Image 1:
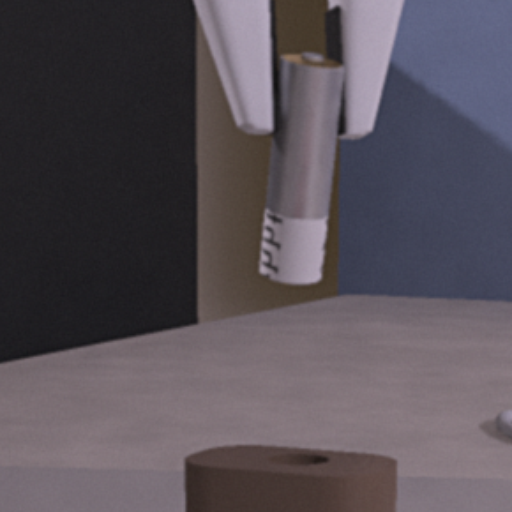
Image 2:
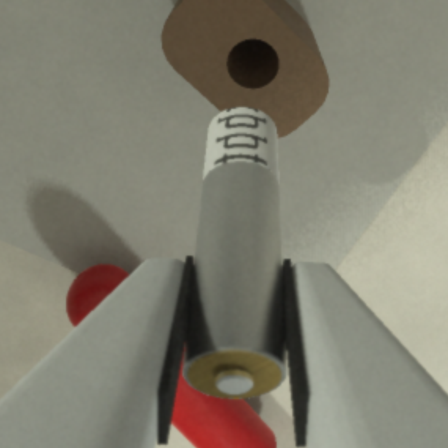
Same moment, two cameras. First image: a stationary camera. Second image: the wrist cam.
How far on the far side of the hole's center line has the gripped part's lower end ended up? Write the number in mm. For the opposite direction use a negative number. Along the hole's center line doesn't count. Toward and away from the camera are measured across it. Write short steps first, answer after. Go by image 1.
Image 1: leading end at (290, 275), hole at (298, 459)
Image 2: leading end at (242, 132), hole at (253, 64)
Let g be the gap along the axis, d the offset away from image 1's camera, and s the offset to the right in image 1
s ≈ -2.2 mm
In image 1 it looks 43.4 mm out along the axis: 0.98 g + 0.18 d = 43.4
In image 2 it looks 14.2 mm out along the axis: 0.33 g - 0.87 d + 0.37 s = 14.2
Solving: g = 44.4 mm, d = -0.4 mm
So: -0.4
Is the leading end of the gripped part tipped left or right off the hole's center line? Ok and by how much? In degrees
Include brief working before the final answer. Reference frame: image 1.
Leading end at (290, 275)
50 mm back along its center line: (312, 60)
If it were straight, that would be at (291, 56)
The difference has a component of 20.8 px right
At about 4.49 px/mm, that's 20.8 / 4.49 = 4.6 mm
Its rear end leans asin(4.6 / 50) = 5° that way, so its leading end points left
So: 5° left
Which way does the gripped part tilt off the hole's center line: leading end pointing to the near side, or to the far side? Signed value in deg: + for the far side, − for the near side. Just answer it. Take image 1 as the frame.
+14
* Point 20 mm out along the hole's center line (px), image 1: (299, 377)
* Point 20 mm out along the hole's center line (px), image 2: (253, 90)
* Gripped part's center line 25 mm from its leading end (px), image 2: (239, 229)
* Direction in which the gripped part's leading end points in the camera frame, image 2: [-0.01, -0.60, 0.80]
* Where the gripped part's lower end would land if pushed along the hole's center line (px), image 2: (245, 63)
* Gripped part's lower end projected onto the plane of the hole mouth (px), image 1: (289, 459)
